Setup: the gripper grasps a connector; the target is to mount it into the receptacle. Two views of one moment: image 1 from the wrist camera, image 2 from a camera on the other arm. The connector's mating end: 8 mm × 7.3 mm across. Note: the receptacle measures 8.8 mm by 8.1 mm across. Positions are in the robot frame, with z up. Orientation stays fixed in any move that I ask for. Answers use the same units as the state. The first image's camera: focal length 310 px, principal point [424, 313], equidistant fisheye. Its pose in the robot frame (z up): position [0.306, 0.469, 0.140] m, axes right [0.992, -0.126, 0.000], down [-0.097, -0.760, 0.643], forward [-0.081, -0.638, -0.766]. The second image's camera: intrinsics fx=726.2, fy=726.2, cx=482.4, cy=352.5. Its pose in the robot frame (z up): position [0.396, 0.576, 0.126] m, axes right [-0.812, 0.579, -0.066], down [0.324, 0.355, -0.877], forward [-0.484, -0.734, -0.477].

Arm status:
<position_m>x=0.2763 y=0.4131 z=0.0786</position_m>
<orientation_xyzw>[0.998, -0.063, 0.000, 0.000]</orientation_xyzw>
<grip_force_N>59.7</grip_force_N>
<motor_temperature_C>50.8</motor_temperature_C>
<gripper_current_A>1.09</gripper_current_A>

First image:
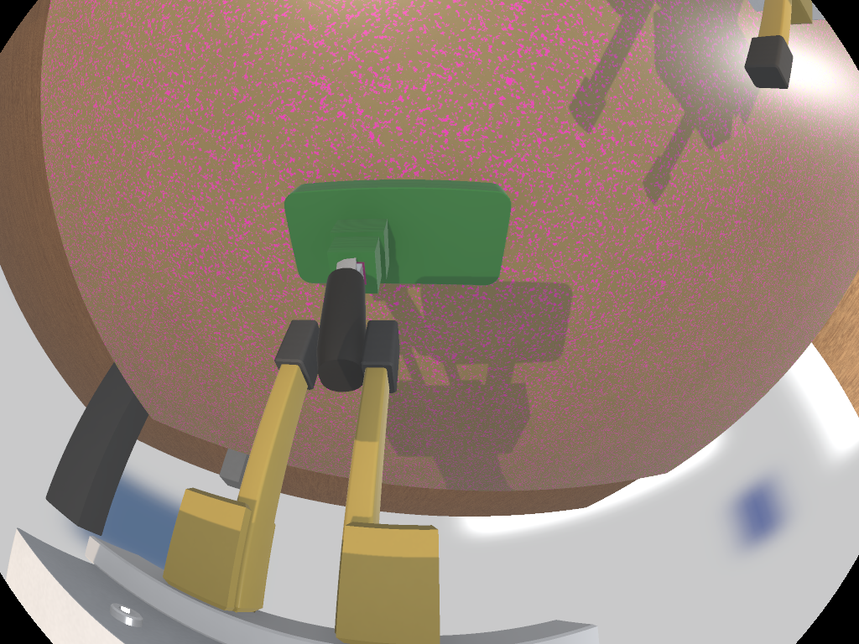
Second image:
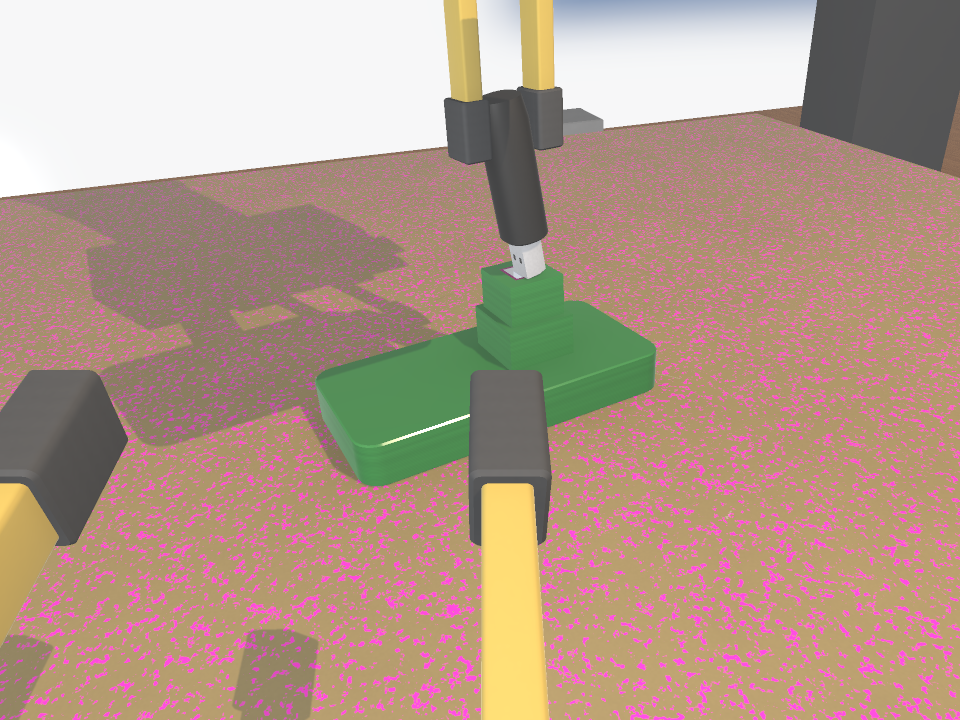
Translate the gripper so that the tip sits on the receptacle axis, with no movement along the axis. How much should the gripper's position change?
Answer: x=0.0011 y=-0.0033 z=0.0000
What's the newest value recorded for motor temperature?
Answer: 50.8 C
